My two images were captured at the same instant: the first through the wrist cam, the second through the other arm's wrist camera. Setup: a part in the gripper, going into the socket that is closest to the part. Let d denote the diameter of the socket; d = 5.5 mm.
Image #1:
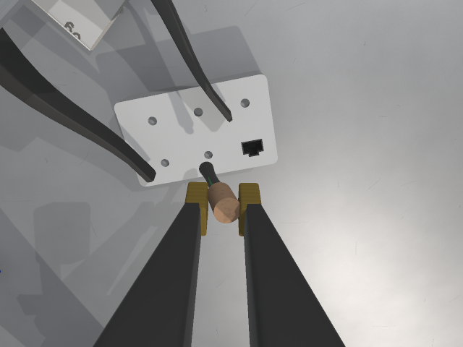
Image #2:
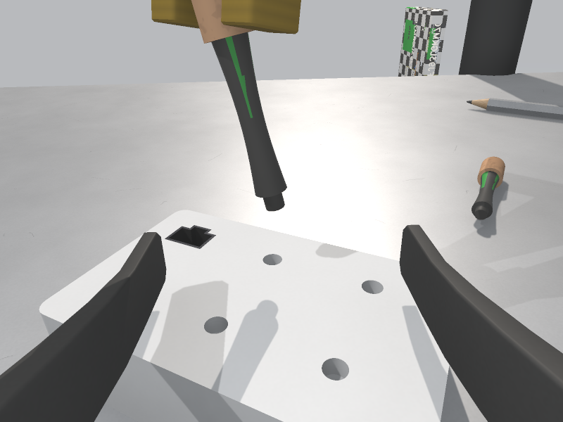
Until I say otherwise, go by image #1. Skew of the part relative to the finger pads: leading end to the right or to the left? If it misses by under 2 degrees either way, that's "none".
left
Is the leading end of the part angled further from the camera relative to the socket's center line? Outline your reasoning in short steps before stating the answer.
Leading end at (205, 166)
50 mm back along its center line: (222, 200)
If it were straight, that would be at (197, 208)
The difference has a component of 10.4 px nearer to the camera
At about 1.96 px/mm, that's 10.4 / 1.96 = 5.3 mm
Its tail end leans asin(5.3 / 50) = 6° that way, so its leading end points further from the camera
Answer: yes
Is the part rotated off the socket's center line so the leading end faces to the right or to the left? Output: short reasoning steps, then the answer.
Leading end at (205, 166)
50 mm back along its center line: (222, 200)
If it were straight, that would be at (197, 208)
The difference has a component of 22.7 px to the right
At about 2.24 px/mm, that's 22.7 / 2.24 = 10.1 mm
Its tail end leans asin(10.1 / 50) = 12° that way, so its leading end points to the left
Answer: left
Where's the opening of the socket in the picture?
(208, 155)
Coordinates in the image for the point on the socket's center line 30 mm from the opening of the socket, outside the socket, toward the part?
(205, 173)
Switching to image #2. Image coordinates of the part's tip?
(275, 207)
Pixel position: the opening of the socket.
(272, 259)
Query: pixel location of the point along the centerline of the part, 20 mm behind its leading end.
(256, 134)
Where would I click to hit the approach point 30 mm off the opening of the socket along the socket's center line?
(268, 161)
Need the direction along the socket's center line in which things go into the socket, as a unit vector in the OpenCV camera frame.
[0.02, 0.88, 0.47]
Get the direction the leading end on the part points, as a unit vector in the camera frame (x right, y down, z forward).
[0.23, 0.89, 0.39]
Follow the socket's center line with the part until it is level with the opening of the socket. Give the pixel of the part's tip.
(277, 259)
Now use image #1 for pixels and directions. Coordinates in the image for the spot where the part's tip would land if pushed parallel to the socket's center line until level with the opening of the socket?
(206, 156)
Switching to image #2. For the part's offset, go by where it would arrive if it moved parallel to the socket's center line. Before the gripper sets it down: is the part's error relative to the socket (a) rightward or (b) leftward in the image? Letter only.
a
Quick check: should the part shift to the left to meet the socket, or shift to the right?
It should shift to the left.
